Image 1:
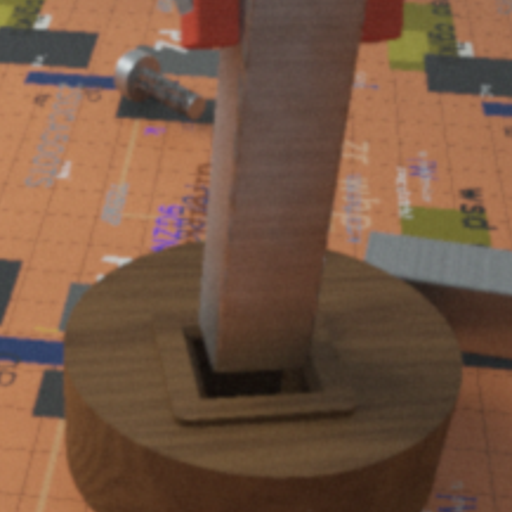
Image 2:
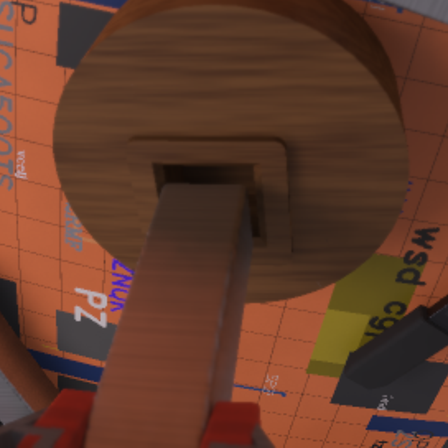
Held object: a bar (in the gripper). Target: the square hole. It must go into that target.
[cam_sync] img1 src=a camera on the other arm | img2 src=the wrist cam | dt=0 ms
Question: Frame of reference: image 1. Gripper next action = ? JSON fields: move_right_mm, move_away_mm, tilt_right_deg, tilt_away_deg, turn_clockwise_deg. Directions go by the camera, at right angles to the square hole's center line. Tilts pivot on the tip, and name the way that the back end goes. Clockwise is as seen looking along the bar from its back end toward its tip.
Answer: {"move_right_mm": 0.0, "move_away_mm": 0.0, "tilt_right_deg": 0, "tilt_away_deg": 0, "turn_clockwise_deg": 0}
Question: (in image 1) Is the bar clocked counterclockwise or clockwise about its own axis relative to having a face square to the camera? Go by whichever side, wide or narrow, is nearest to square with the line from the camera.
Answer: counterclockwise
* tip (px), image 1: (252, 341)
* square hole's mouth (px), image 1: (250, 358)
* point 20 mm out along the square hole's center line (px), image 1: (260, 276)
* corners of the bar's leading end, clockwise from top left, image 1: (197, 316), (289, 311), (309, 367), (213, 372)
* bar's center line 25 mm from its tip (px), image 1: (265, 234)
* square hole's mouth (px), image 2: (211, 207)
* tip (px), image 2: (208, 218)
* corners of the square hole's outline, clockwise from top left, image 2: (160, 169), (252, 170), (259, 242), (173, 240)
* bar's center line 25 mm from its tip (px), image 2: (191, 291)
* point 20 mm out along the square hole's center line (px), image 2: (198, 261)
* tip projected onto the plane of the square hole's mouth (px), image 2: (211, 207)
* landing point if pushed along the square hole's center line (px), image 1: (250, 358)
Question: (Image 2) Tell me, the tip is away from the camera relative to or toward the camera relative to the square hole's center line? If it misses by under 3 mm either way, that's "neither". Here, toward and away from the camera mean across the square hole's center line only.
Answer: neither
